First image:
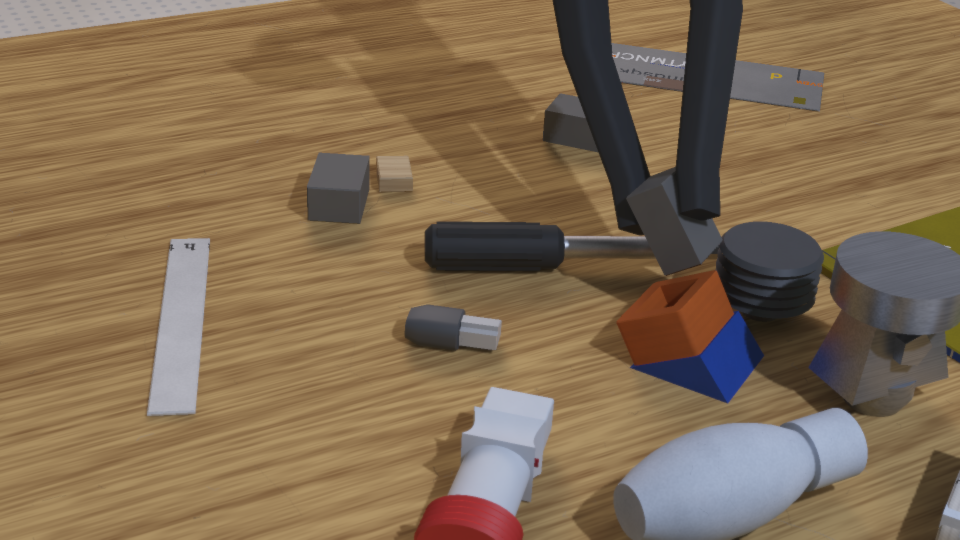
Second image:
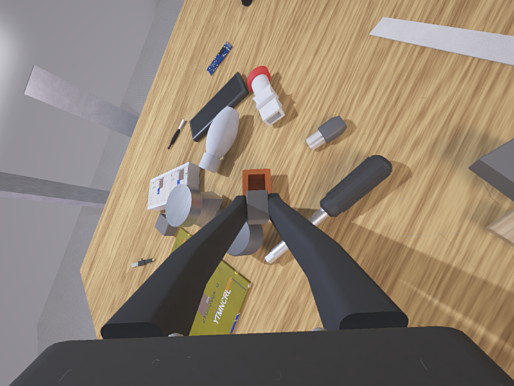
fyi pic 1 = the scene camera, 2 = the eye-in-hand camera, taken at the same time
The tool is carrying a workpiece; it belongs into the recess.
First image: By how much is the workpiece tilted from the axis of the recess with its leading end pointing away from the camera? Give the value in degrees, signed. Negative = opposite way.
-3
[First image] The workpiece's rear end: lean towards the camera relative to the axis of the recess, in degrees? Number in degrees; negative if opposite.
-3
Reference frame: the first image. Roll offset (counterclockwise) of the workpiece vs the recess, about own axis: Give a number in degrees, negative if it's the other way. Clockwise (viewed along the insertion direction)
2
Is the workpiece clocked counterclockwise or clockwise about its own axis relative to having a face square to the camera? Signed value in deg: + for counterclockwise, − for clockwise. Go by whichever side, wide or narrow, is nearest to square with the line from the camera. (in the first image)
-30
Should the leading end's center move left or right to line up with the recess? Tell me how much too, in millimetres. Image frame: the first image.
Left, 16 mm
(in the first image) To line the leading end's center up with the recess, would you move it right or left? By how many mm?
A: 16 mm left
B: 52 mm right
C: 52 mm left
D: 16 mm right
A
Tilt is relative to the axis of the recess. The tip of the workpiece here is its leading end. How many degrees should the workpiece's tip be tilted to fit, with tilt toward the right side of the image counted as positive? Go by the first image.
-4°
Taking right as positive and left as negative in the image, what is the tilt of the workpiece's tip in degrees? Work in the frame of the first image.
4°
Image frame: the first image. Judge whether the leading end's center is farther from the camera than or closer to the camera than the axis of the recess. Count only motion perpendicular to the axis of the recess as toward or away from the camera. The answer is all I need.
Farther
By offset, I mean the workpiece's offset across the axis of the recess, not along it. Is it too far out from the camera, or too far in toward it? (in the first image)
Too far out from the camera, 24 mm.
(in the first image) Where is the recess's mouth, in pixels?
x=666, y=295
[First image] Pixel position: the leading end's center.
x=694, y=258
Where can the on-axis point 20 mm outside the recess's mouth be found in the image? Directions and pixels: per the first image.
x=647, y=249
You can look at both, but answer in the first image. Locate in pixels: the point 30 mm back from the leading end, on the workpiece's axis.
x=662, y=193
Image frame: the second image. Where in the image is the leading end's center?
x=256, y=211
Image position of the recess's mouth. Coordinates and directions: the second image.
x=256, y=185
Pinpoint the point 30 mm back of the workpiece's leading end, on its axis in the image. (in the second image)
x=257, y=206
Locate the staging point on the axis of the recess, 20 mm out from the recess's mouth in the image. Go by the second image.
x=255, y=178
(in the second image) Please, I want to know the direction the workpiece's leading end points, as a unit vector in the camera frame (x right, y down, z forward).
[-0.03, 0.24, 0.97]
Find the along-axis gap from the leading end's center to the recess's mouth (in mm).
3 mm
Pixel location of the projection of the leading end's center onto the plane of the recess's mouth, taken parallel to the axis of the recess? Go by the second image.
x=256, y=212
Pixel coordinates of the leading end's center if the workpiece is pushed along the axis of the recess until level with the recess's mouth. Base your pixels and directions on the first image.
x=696, y=264
